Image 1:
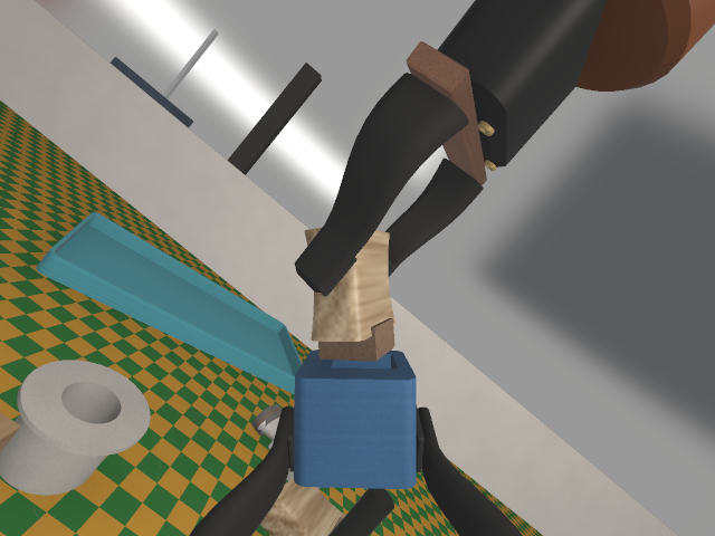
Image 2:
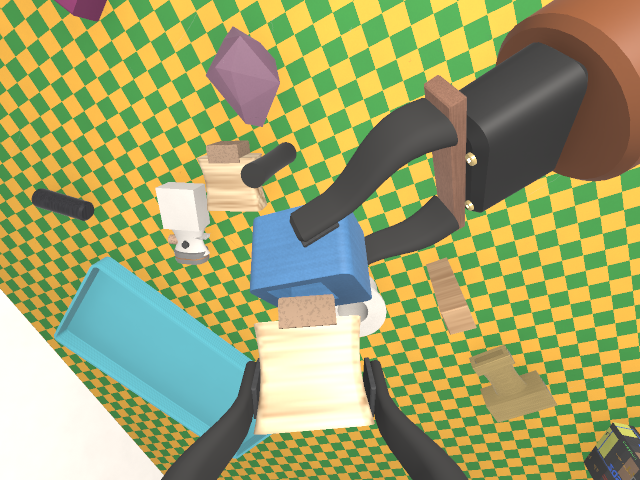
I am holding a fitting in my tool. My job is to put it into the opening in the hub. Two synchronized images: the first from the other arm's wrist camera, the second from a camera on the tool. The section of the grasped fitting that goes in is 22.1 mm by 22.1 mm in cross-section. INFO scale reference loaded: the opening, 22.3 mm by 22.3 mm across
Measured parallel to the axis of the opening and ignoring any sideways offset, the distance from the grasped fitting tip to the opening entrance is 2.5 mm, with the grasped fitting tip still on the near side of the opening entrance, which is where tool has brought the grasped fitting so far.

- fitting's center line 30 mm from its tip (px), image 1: (353, 274)
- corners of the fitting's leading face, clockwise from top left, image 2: (279, 297), (332, 294), (329, 305), (283, 309)

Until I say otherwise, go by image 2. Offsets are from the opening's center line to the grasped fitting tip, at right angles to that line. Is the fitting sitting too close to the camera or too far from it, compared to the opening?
Too far

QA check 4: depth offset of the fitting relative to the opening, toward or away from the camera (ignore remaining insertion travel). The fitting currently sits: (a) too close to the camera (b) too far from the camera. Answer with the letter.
b
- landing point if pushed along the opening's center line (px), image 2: (306, 296)
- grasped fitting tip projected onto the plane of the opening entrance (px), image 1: (358, 360)

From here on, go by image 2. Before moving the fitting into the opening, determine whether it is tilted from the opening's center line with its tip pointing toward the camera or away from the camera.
toward

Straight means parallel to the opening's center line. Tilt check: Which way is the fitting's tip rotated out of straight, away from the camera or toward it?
The tip is rotated 4° toward the camera.
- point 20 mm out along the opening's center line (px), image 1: (364, 307)
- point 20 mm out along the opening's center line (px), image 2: (306, 344)
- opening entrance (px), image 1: (364, 360)

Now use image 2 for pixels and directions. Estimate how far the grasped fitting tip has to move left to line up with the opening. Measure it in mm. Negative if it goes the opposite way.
1
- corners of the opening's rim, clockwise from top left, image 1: (336, 353), (391, 354), (396, 368), (332, 367)
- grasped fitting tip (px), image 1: (358, 353)
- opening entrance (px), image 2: (304, 295)
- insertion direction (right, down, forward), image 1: [-0.01, 1.00, -0.02]
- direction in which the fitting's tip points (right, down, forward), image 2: [-0.07, -0.91, 0.40]
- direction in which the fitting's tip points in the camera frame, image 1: [0.06, 1.00, -0.01]
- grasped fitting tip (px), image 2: (306, 302)

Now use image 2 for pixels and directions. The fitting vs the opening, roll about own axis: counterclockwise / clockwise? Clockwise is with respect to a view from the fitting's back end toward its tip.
clockwise
